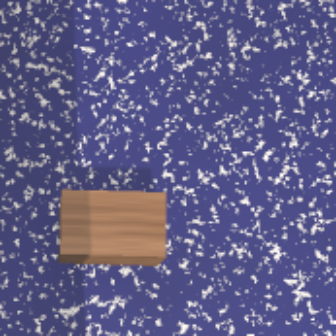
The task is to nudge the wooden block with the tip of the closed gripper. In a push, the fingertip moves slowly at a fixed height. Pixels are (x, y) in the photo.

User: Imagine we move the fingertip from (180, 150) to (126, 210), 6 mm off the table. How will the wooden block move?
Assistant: It slides, and turns clockwise by about 20° (seen from above).
